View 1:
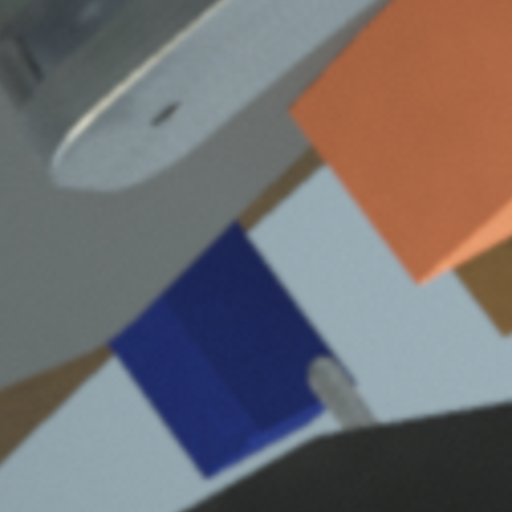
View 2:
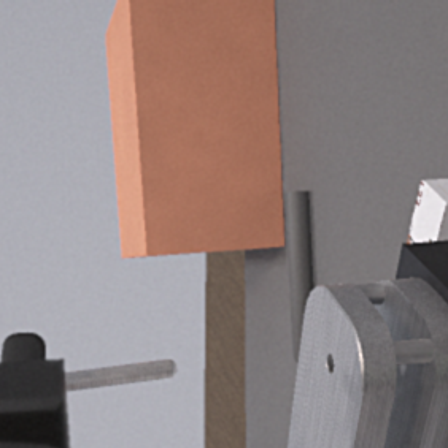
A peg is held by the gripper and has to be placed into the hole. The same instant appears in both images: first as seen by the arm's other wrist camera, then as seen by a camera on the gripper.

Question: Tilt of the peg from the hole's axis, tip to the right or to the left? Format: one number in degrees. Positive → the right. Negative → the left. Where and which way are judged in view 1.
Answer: 2
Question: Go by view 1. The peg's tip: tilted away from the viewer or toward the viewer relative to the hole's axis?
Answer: Away
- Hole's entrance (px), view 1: (166, 114)
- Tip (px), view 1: (315, 360)
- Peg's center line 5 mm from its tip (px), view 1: (339, 395)
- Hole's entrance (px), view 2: (330, 363)
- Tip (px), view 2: (176, 367)
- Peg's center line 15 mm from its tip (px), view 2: (108, 376)
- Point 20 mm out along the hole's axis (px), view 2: (242, 371)
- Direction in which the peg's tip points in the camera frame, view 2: [0.97, -0.13, 0.21]
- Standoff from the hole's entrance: 3.46 cm
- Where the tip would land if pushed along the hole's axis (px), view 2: (331, 353)
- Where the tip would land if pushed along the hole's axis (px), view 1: (149, 129)
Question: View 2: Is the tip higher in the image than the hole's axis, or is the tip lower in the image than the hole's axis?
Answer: Higher
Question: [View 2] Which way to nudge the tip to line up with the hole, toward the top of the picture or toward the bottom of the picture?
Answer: Down
